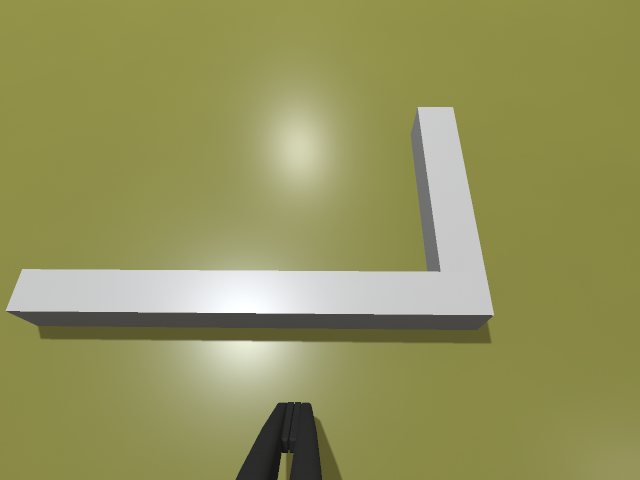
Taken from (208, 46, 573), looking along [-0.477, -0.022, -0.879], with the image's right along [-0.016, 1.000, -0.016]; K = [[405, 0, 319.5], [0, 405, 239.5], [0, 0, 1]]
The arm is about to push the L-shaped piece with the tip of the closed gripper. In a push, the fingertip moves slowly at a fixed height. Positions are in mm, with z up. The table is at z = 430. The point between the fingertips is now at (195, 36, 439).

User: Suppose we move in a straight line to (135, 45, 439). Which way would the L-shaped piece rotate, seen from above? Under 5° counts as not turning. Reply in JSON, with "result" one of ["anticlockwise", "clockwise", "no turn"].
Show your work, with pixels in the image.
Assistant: The push goes from (294, 407) to (326, 237).
In the image, it goes mostly up.
The center of mass is at (320, 261).
The push's line passes through the center of mass.
Pushing up, through the center of mass, slides it with almost no turn.
Answer: {"result": "no turn"}

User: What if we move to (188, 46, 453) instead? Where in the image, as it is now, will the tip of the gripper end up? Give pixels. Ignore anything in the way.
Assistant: (325, 378)

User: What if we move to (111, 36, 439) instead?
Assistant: (304, 185)
